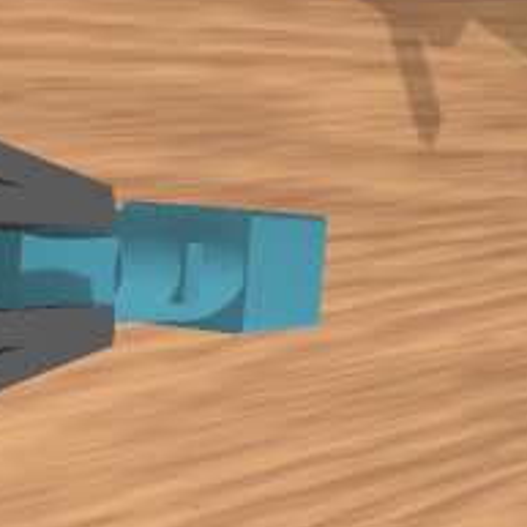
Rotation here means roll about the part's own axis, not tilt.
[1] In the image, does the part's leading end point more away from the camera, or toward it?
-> Away
